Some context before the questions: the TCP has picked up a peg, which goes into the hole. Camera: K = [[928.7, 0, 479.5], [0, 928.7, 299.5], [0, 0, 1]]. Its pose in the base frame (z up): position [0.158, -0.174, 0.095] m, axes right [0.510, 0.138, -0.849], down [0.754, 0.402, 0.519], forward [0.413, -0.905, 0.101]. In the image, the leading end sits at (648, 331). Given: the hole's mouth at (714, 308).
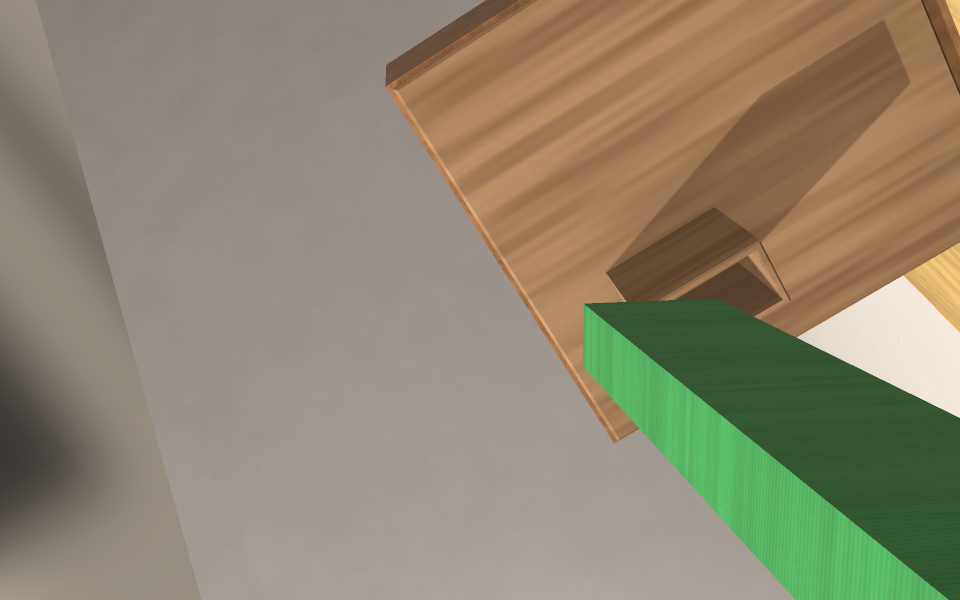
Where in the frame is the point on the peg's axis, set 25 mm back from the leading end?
(698, 367)
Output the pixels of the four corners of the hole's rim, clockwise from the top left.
(645, 316), (757, 249), (783, 299), (673, 364)
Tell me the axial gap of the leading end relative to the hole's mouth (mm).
16
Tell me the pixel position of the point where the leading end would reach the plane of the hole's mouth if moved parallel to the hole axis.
(626, 300)
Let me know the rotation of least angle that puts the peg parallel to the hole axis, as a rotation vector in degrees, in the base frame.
[6, 1, -6]
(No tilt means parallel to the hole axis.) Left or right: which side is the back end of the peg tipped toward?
Right
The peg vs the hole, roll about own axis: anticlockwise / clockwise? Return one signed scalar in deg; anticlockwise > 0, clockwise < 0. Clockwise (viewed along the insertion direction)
-32
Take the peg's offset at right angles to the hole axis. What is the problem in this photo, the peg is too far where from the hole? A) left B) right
A
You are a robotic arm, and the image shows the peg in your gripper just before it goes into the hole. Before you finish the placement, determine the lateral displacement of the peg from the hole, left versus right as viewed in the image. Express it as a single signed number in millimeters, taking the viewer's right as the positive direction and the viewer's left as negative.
-17 mm
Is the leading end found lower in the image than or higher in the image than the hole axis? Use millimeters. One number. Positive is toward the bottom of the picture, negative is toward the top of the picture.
-2
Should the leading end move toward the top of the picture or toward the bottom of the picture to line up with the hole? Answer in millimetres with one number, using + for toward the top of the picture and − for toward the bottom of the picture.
-2
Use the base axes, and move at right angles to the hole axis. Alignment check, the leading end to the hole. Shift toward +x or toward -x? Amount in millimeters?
11 mm +x
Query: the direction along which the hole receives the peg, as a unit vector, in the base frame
[0.09, -1.00, 0.00]
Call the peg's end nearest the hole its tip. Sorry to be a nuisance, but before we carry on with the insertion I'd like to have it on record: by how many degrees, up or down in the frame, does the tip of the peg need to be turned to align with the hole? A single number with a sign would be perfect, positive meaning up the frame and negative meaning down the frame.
+9°
